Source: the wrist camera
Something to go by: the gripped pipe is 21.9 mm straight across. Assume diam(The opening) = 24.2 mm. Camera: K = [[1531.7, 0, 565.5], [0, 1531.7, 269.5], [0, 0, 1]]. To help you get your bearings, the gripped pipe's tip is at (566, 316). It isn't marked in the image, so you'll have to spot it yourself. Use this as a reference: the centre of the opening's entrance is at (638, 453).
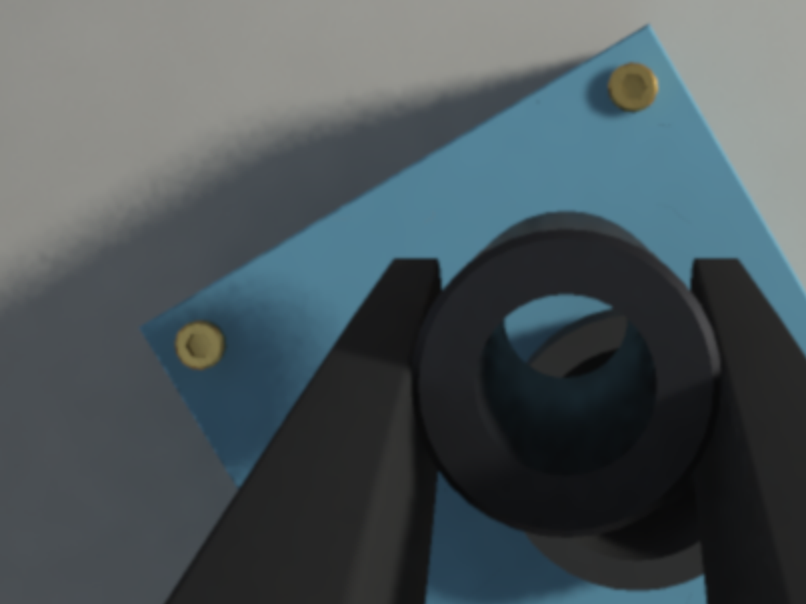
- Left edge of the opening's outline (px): (529, 453)
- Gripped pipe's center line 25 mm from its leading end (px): (566, 343)
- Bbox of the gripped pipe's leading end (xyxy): [461, 211, 670, 420]
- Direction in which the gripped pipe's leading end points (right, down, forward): [0.00, -0.06, 1.00]
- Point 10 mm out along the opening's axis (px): (642, 471)
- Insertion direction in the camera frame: [0.00, -0.06, 1.00]
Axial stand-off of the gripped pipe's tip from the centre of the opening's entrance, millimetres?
Unclear from nearly end-on: roughly 0 to 17 mm. A look from the side would help.
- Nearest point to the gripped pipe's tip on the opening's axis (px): (643, 474)
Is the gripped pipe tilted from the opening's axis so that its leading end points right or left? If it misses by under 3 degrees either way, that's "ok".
ok
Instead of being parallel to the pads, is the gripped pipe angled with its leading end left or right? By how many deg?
0 degrees
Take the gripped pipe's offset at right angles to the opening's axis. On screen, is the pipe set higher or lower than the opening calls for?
higher
